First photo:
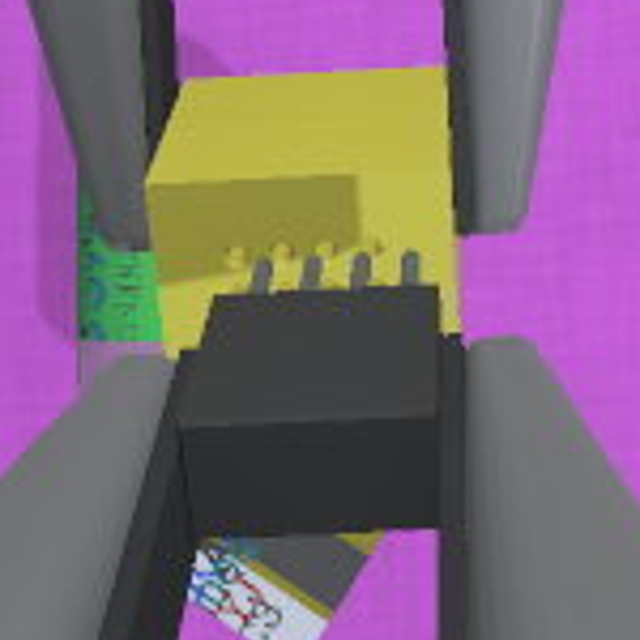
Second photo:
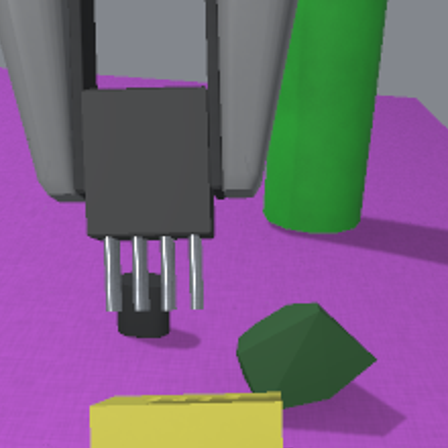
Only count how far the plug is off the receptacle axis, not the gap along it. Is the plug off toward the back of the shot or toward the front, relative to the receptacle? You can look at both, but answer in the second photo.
Toward the front
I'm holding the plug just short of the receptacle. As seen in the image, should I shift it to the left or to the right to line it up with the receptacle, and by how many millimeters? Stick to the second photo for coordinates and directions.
To the right, 4 mm
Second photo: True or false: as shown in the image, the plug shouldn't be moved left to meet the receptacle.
True
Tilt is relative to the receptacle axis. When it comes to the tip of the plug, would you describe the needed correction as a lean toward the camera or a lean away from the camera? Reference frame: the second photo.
Toward
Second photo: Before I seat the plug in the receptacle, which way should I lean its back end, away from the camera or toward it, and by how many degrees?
Away from the camera, by 2 degrees.
